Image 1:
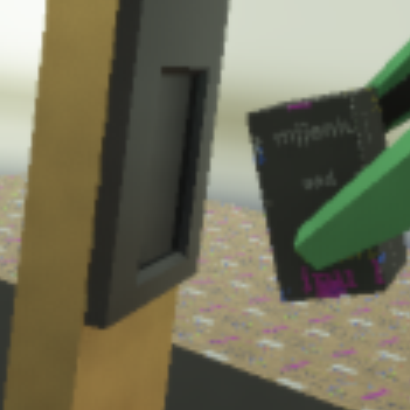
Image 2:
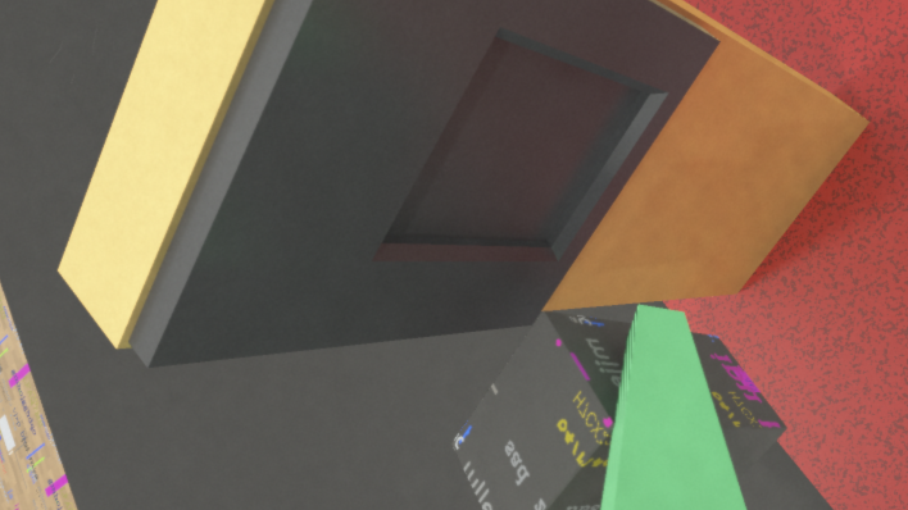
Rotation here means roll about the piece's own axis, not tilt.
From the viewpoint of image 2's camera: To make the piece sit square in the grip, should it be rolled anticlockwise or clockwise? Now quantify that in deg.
23° anticlockwise
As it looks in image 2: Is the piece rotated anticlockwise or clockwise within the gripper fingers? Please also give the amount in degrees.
23° clockwise
